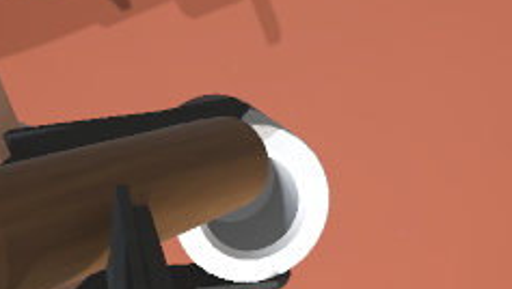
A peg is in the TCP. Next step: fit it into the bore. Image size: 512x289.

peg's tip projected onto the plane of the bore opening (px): (219, 150)
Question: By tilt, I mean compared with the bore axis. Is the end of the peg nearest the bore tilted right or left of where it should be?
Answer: right
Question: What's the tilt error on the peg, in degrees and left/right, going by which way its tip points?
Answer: 39° right
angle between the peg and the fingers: 47°
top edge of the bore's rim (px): (258, 156)
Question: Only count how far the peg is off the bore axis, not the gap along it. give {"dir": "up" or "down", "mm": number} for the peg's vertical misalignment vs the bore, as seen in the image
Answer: {"dir": "up", "mm": 15.1}
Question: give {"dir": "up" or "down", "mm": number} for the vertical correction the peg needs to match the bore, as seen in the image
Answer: {"dir": "down", "mm": 15.1}
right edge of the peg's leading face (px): (266, 169)
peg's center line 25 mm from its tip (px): (179, 178)
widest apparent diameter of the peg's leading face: 82 px
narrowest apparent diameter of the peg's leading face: 70 px
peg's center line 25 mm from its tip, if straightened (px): (253, 187)
